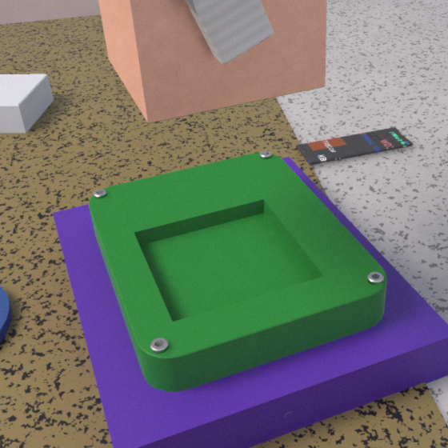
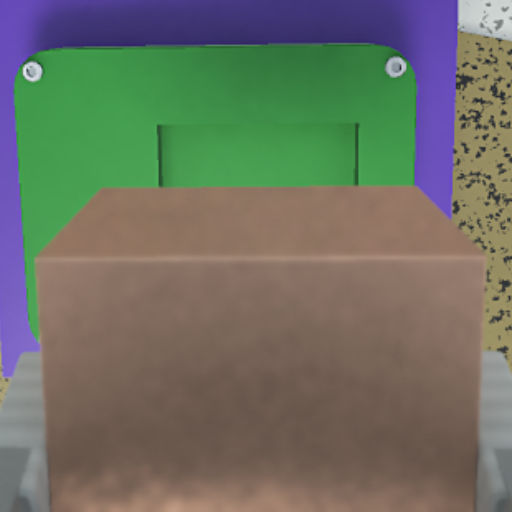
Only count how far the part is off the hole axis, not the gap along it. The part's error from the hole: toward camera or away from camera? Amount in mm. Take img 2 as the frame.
Toward camera, 0.6 mm.
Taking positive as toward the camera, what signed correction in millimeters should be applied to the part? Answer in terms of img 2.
-0.6 mm
